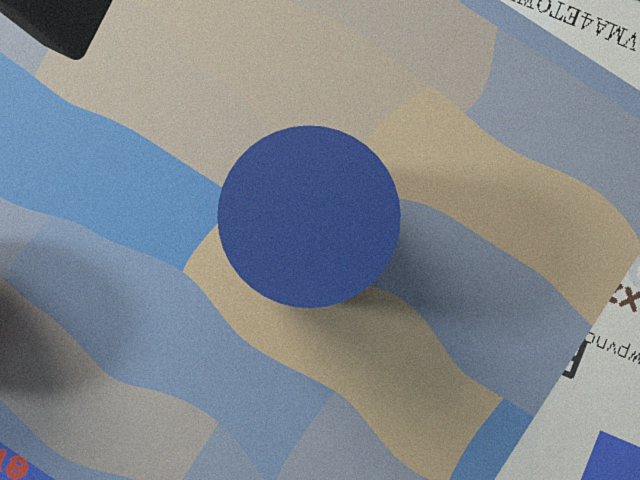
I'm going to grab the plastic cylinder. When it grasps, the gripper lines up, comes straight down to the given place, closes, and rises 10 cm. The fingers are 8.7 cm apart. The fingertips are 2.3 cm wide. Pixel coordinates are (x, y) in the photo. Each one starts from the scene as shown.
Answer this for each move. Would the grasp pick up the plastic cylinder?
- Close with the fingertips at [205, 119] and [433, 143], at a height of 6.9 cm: No
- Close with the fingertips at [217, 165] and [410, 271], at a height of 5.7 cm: Yes
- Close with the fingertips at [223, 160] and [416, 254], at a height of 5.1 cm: Yes
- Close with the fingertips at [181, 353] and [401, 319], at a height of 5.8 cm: No
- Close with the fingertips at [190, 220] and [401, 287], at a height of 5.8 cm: Yes
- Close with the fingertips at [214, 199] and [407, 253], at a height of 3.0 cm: Yes
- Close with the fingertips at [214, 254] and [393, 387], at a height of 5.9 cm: No
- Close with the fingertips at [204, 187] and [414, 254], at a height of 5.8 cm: Yes
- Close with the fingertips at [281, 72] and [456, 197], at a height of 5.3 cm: No
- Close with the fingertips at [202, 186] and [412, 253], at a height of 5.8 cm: Yes
